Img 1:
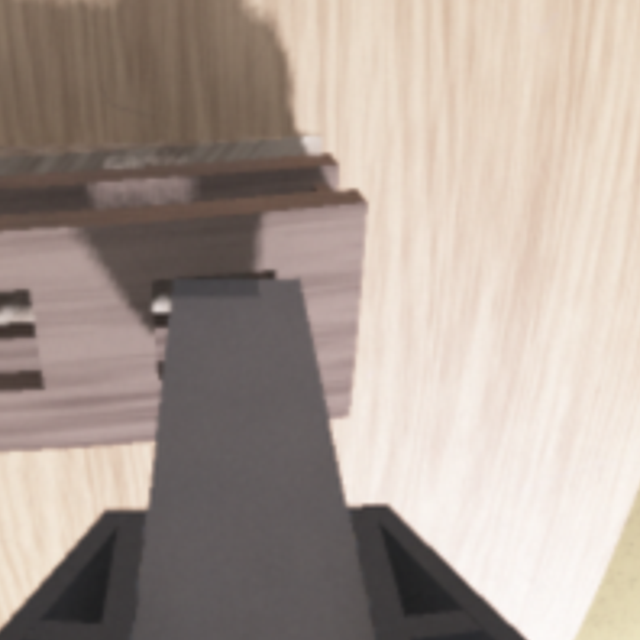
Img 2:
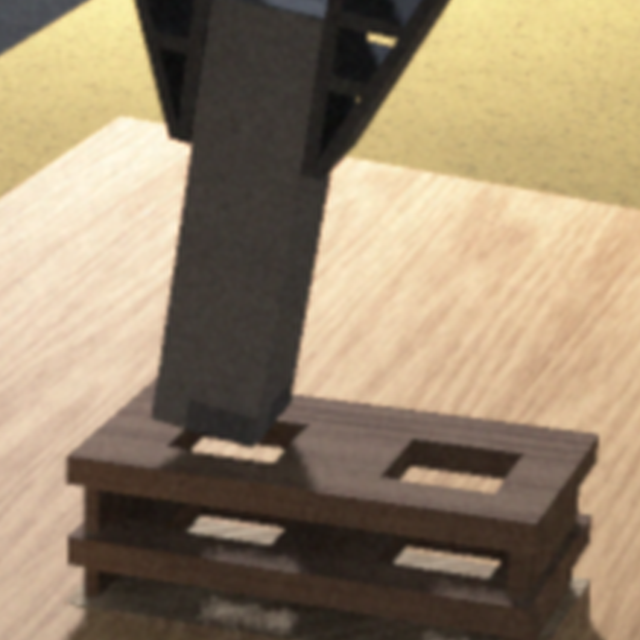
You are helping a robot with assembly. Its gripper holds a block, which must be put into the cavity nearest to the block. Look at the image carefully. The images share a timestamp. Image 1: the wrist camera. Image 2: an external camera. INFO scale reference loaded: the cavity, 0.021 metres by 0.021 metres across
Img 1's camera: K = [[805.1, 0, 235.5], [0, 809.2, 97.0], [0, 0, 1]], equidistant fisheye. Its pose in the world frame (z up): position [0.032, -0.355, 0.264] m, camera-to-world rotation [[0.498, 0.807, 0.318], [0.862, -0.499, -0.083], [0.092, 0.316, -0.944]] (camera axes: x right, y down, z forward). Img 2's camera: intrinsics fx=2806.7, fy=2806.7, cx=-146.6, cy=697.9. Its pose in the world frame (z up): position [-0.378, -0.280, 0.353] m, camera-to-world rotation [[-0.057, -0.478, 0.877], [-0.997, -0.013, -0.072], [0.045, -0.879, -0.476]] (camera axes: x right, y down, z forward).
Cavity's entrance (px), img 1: (215, 327)
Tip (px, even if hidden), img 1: (237, 332)
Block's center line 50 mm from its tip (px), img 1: (245, 545)
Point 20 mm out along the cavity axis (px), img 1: (236, 400)
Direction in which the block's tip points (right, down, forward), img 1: [-0.02, -0.23, 0.97]
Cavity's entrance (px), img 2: (237, 435)
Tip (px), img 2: (221, 413)
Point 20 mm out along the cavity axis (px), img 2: (240, 334)
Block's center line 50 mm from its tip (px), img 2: (261, 166)
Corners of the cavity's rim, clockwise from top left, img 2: (165, 446), (204, 410), (309, 424), (272, 462)
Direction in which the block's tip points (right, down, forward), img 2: [-0.07, 0.82, 0.57]
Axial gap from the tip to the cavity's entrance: 0.0047 m
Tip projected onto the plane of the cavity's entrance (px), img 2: (220, 436)
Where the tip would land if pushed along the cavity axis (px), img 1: (232, 317)
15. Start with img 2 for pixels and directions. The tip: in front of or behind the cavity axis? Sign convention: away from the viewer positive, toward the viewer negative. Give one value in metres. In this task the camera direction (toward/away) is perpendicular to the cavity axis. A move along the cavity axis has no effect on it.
-0.0007
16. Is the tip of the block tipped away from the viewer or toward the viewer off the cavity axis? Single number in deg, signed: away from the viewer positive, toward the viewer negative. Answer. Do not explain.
8
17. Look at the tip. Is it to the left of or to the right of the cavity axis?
Left
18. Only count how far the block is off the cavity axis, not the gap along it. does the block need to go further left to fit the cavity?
no
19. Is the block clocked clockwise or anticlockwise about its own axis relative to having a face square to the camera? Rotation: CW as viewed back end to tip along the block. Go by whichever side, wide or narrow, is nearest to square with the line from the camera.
Clockwise
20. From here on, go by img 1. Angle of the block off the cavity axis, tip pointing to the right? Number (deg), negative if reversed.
8
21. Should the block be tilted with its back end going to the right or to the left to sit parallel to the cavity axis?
Right
